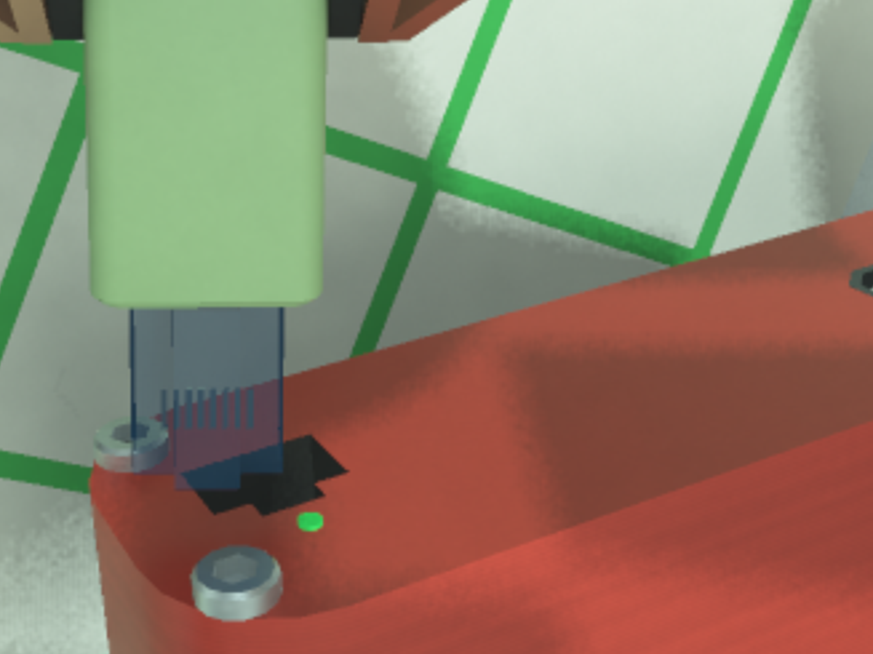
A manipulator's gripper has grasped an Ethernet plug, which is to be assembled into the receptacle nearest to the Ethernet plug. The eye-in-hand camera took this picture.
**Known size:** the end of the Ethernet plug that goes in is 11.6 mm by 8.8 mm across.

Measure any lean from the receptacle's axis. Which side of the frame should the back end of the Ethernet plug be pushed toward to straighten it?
Left
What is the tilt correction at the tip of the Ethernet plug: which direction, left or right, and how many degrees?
Right, 5°
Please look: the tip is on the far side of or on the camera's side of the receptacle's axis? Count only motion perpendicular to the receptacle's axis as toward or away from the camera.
camera's side
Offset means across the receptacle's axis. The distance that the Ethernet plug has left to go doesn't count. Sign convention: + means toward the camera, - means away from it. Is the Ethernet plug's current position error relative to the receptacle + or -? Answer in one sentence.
The error is +.
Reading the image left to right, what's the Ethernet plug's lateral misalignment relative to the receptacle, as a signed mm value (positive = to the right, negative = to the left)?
-4.5 mm
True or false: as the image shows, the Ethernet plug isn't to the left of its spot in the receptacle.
False
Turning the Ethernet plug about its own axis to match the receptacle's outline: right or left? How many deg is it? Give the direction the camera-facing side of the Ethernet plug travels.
right, 22°
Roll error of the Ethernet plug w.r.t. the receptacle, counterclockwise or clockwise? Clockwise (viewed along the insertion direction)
clockwise
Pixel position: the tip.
(207, 454)
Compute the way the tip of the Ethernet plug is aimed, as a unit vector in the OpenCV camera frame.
[0.00, 0.97, 0.25]
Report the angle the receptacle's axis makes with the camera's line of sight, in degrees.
59°
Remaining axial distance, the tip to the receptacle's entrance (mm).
5.5 mm
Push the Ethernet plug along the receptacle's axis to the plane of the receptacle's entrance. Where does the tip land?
(213, 515)
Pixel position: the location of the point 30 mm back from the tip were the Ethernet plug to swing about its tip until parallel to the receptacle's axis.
(172, 92)
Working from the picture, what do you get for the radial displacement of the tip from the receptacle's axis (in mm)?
7.2 mm
